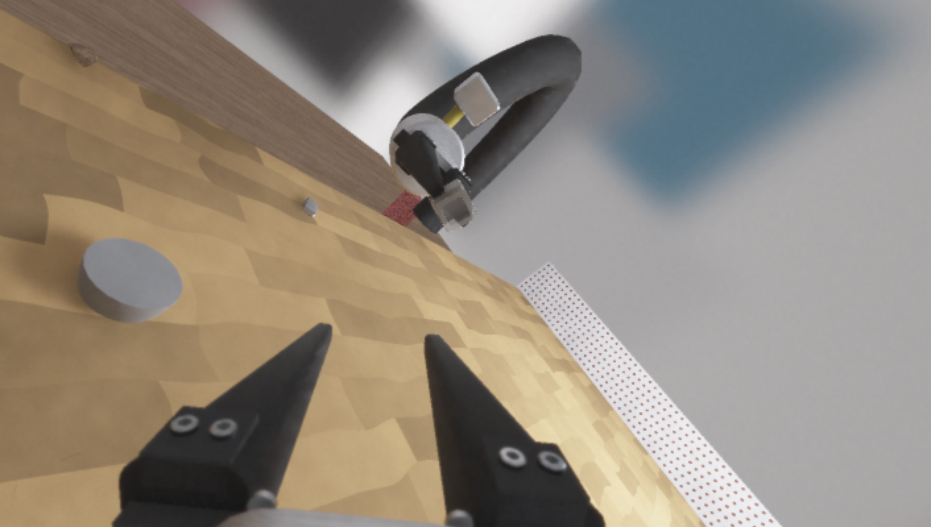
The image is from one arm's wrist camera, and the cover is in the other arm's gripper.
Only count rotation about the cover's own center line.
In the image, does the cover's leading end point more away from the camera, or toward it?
toward
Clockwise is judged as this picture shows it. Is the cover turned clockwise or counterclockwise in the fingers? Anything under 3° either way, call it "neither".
clockwise
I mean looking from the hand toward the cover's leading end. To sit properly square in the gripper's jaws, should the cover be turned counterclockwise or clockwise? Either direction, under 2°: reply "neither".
clockwise
